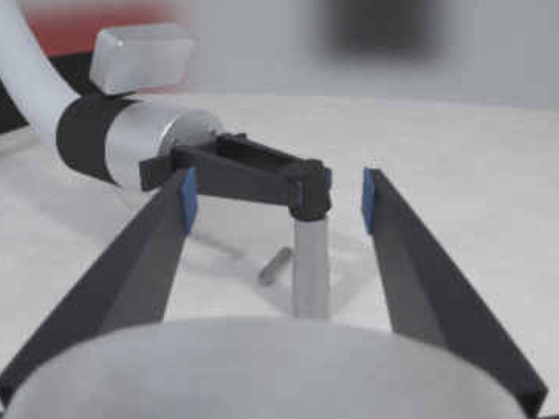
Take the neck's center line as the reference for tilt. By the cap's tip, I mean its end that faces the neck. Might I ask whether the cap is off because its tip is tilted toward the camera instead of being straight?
No
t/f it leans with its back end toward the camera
true
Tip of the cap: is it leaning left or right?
Right.
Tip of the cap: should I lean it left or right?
Left.
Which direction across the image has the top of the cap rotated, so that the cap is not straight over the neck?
Left
